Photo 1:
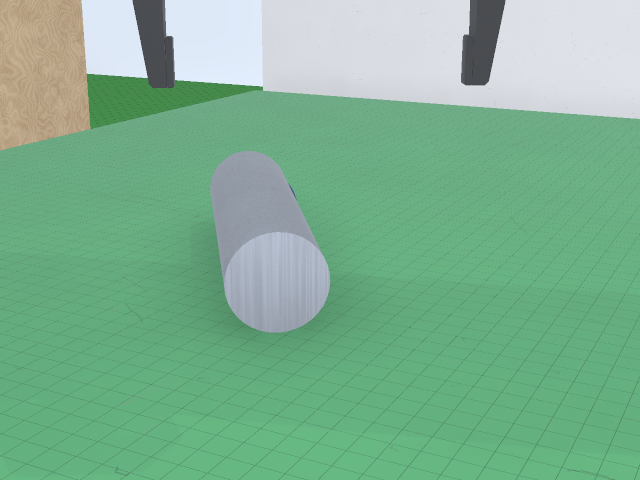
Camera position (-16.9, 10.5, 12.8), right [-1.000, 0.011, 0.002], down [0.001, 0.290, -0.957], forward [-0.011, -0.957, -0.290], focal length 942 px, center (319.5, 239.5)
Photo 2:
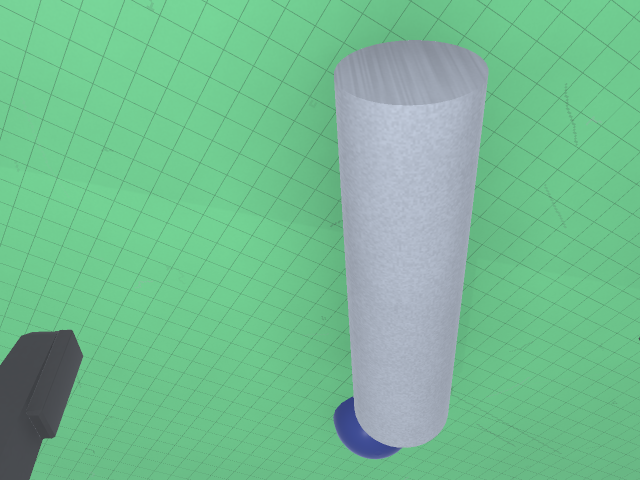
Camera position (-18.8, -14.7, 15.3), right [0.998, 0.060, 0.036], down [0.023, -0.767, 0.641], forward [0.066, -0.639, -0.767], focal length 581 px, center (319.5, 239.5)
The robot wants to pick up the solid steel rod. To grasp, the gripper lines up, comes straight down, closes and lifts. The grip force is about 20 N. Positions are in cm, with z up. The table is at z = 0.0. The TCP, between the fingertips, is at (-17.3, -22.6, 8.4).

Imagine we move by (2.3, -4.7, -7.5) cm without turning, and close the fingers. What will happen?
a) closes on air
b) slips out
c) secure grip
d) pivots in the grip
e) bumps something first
c

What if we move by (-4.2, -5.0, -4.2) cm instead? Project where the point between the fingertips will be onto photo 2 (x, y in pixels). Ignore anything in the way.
(183, 336)

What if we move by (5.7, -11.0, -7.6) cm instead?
(456, 370)

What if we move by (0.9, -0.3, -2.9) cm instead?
(391, 243)
